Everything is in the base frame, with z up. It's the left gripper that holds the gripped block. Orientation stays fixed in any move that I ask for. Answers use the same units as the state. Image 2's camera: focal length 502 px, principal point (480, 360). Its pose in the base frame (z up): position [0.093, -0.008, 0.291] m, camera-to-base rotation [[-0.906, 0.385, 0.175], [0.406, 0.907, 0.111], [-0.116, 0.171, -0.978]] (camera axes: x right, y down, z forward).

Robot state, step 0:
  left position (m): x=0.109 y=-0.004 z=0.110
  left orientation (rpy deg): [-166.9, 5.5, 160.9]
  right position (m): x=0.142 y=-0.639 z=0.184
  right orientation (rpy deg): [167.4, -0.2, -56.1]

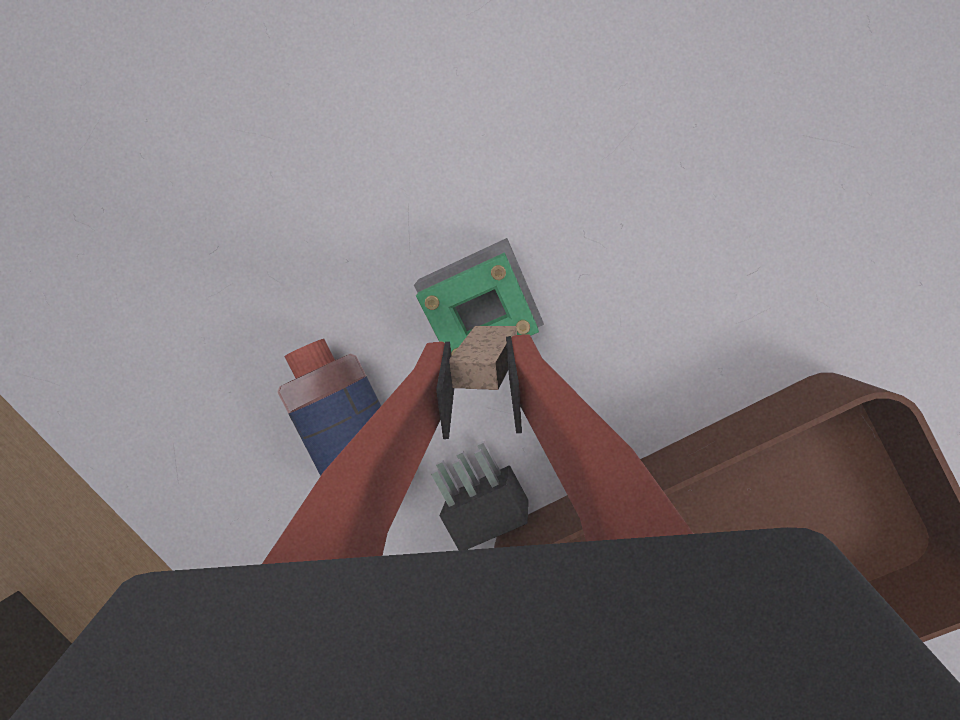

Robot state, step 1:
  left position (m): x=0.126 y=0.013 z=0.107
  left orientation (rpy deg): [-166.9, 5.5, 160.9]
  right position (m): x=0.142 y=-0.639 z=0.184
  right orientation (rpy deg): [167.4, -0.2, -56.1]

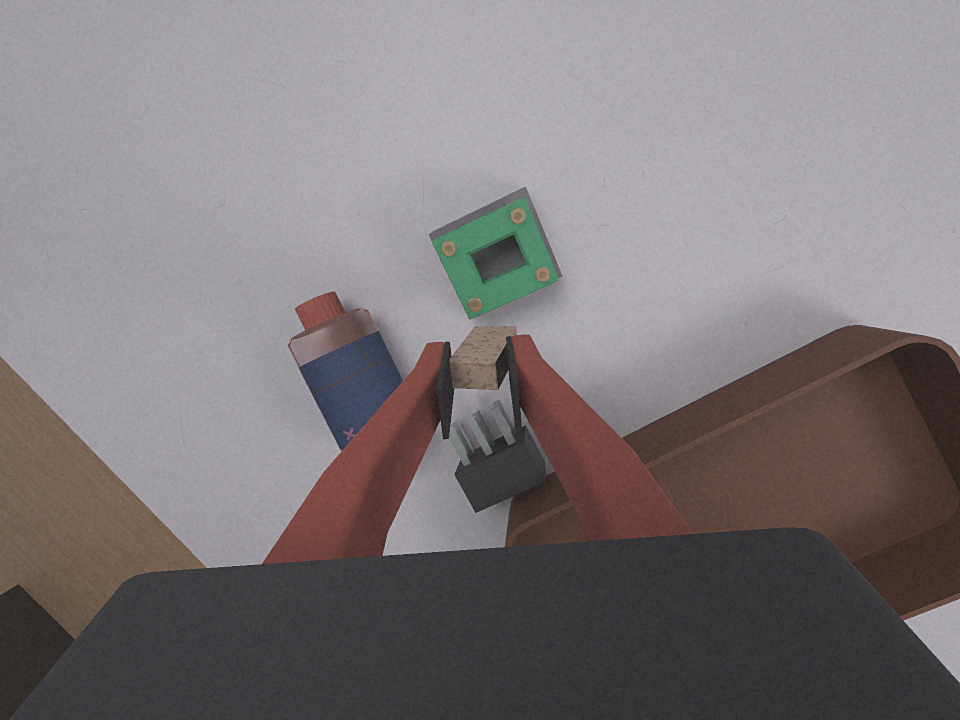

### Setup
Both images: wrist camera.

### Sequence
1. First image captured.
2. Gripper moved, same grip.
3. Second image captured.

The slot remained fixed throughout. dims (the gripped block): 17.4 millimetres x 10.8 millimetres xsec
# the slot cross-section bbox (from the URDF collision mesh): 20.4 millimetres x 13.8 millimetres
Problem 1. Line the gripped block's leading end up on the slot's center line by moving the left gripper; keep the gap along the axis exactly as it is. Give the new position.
x=0.114 y=-0.013 z=0.112

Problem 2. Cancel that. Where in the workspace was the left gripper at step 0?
x=0.109 y=-0.004 z=0.110
